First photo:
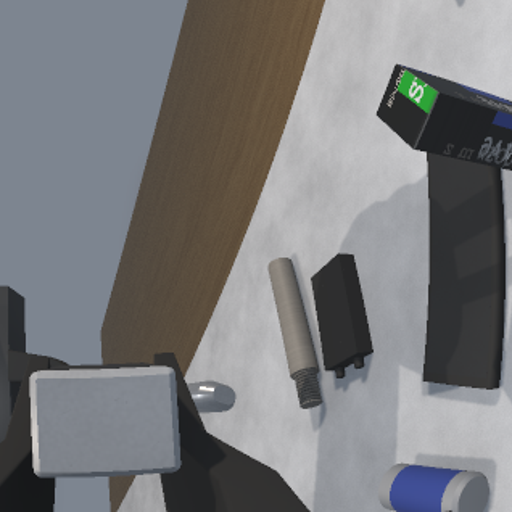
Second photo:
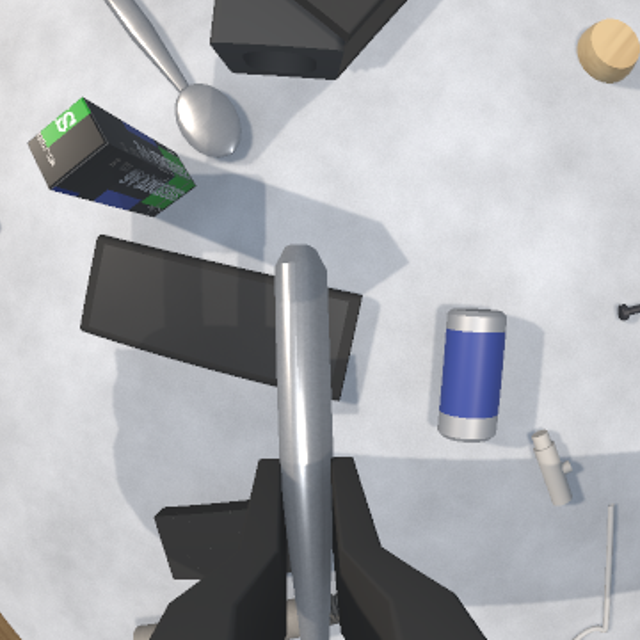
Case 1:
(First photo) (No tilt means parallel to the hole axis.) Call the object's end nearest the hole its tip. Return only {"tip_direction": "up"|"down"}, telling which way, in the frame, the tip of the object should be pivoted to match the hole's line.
{"tip_direction": "down"}
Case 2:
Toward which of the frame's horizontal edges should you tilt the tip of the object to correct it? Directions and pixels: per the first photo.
Toward the bottom edge
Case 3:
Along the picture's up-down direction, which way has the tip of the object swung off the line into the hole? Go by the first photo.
Upward
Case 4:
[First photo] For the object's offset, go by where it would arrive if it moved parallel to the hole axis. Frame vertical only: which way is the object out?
Toward the bottom
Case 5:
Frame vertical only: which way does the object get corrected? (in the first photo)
Toward the top
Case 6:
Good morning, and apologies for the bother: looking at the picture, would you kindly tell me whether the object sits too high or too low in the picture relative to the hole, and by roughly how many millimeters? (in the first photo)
Too low, by 2.6 mm
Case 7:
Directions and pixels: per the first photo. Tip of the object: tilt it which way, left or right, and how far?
20° to the left
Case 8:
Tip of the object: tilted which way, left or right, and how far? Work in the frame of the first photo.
20° to the right
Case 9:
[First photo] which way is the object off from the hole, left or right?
right
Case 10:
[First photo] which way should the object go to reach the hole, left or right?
left
